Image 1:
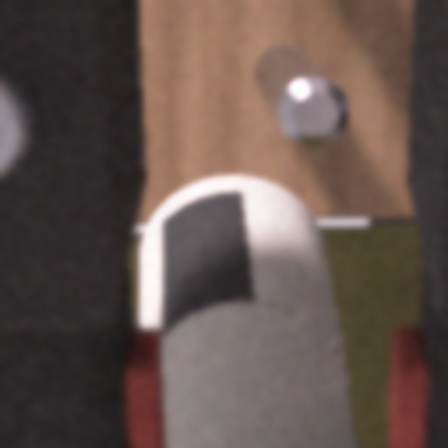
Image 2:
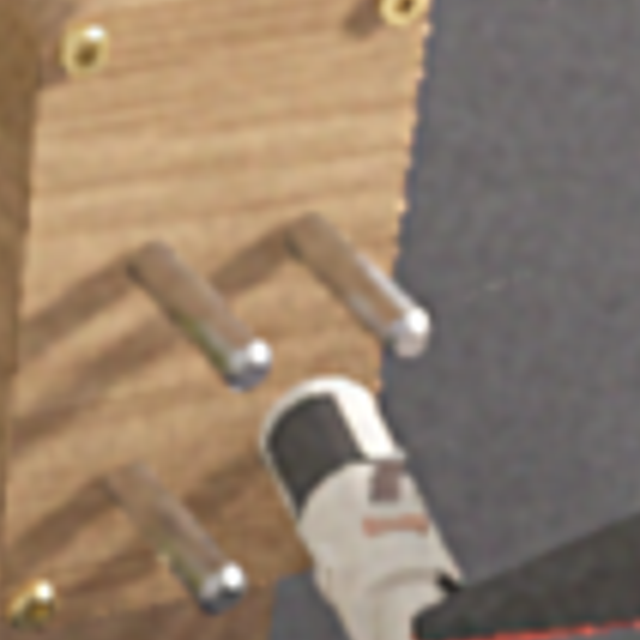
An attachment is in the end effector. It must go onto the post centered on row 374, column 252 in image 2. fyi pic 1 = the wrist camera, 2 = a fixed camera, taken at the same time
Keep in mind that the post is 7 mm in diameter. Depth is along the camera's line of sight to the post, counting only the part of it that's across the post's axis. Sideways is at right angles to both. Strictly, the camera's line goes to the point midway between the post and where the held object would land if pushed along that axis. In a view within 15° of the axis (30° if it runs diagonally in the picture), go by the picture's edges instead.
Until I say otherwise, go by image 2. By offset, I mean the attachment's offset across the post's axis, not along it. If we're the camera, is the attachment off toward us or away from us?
toward us
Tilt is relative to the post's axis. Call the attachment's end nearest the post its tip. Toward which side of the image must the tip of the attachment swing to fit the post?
Left
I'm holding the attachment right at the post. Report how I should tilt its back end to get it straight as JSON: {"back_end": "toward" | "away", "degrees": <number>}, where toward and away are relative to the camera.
{"back_end": "away", "degrees": 11}
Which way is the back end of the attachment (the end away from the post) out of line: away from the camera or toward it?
Toward it
